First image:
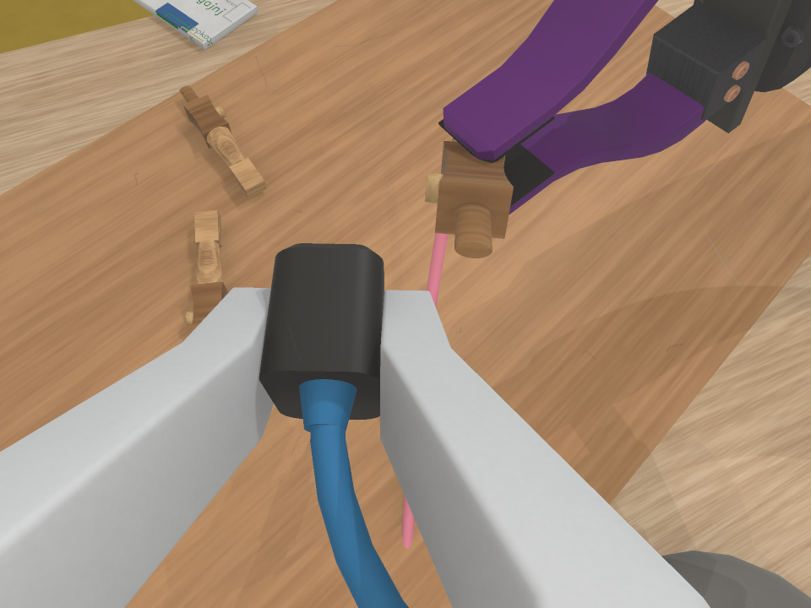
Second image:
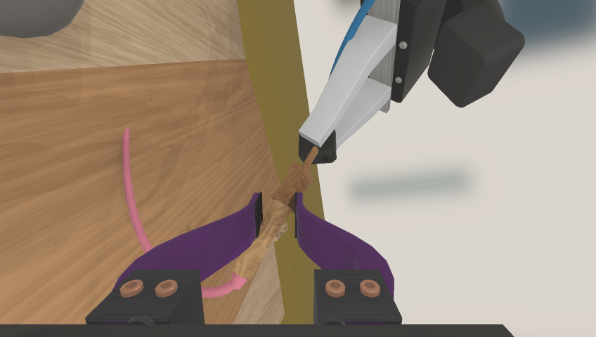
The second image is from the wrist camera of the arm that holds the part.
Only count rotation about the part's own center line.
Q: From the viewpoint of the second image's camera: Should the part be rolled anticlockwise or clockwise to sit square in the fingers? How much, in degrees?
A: 15° clockwise
